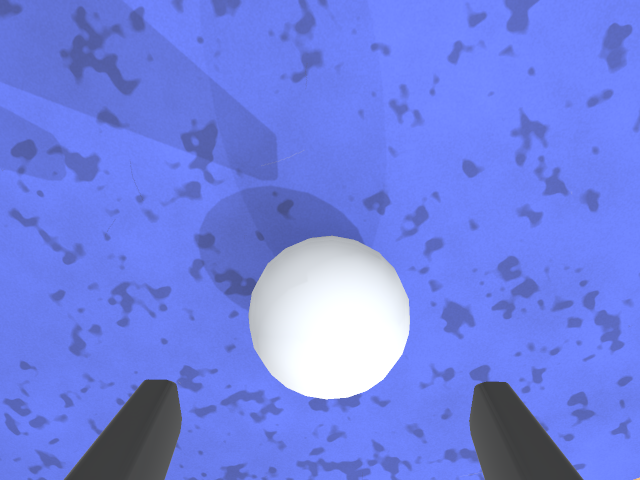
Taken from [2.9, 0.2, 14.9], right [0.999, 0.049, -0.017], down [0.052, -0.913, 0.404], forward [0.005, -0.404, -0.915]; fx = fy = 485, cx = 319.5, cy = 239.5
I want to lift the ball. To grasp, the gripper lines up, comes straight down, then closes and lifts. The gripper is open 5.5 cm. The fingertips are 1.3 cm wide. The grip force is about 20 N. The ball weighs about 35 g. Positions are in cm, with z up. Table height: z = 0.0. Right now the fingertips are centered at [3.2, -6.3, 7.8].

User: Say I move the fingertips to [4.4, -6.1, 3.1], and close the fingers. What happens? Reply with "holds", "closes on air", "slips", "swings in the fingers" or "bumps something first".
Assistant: bumps something first

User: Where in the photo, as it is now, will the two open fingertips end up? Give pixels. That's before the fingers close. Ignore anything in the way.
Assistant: [272, 279] and [472, 280]
